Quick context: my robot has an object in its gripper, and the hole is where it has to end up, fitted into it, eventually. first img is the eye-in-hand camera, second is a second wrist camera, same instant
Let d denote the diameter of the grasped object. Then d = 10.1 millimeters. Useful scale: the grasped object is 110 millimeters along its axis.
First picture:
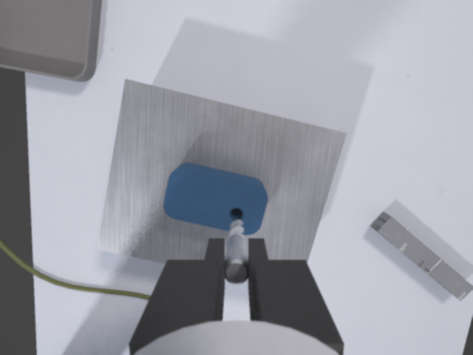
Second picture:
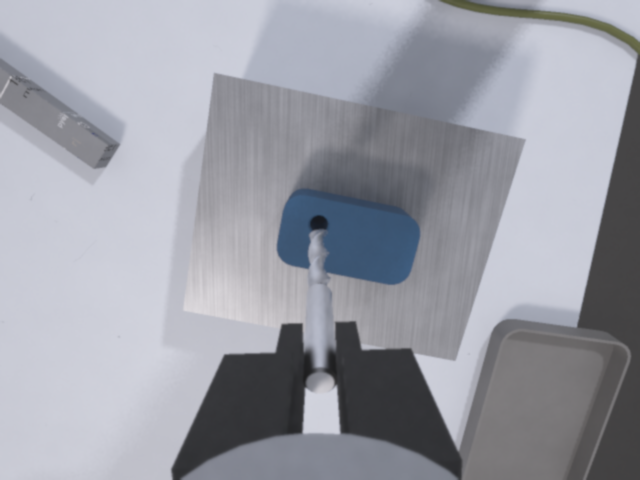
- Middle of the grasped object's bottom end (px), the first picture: [236, 224]
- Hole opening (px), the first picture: [236, 215]
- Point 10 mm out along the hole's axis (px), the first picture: [236, 218]
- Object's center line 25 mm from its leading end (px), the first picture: [236, 230]
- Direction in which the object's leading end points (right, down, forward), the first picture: [0.00, -0.02, 1.00]
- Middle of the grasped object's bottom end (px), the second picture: [318, 233]
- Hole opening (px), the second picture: [319, 224]
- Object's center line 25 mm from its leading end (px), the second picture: [318, 254]
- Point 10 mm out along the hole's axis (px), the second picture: [318, 228]
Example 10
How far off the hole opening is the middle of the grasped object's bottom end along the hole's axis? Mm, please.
Unclear at this size: about 15 to 40 mm. A closer look would settle it.
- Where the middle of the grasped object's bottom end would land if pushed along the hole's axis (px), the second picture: [318, 224]
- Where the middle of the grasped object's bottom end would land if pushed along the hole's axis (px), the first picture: [236, 214]
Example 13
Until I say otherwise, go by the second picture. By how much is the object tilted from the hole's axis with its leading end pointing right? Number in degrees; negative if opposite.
-0.6
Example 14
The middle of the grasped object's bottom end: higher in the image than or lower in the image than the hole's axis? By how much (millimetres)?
0.2 mm lower
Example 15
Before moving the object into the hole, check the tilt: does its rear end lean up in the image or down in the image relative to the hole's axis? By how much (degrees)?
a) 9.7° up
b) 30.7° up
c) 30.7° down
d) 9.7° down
d
